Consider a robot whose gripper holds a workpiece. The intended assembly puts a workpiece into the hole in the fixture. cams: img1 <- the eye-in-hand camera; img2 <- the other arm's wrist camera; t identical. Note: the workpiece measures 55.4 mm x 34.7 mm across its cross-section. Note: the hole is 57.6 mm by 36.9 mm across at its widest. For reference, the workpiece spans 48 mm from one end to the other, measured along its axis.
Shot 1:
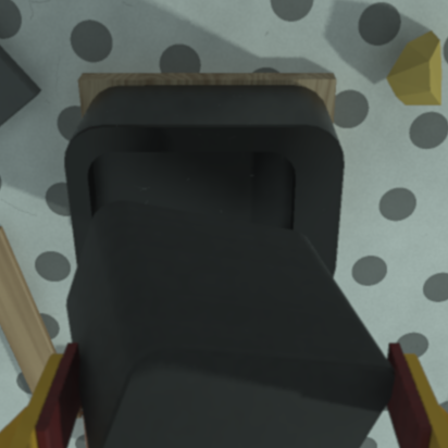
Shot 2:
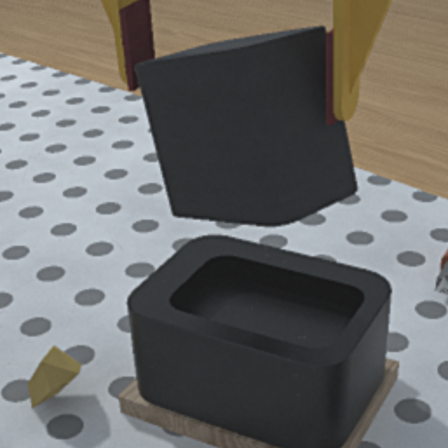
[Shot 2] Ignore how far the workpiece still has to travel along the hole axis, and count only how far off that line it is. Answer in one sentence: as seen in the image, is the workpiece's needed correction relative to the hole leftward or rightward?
Its needed correction is rightward.
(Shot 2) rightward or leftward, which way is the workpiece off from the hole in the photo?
leftward
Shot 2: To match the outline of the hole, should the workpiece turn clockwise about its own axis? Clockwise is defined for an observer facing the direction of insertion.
no
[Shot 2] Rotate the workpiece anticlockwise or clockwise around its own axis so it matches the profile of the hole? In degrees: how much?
21 deg anticlockwise
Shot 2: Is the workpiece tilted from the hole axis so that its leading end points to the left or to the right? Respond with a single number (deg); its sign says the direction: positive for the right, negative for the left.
12
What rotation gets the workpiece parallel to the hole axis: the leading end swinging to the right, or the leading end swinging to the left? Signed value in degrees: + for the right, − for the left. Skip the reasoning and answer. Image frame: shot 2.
-12
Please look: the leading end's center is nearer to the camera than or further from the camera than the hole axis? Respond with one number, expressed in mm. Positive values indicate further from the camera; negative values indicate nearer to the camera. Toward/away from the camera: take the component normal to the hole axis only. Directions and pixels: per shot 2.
0.3
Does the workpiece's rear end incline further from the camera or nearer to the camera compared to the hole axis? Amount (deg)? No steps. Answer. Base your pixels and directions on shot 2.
13 deg further
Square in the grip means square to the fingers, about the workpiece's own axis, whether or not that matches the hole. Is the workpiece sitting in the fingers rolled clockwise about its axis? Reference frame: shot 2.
yes
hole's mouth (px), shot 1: [192, 212]
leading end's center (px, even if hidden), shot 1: [191, 275]
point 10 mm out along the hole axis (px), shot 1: [191, 229]
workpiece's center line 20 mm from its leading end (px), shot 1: [212, 329]
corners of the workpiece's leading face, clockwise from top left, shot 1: [100, 197], [313, 234], [263, 337], [62, 317]
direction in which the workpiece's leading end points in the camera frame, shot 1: [-0.28, -0.55, 0.79]
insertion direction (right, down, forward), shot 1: [0.00, -0.48, 0.88]
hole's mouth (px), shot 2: [267, 297]
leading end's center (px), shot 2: [262, 203]
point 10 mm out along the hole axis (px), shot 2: [266, 271]
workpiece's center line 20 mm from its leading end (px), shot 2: [247, 138]
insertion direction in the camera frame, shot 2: [0.01, 0.85, 0.52]
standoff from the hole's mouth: 33.8 mm
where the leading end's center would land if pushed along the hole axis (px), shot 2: [263, 297]
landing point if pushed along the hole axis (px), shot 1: [196, 211]
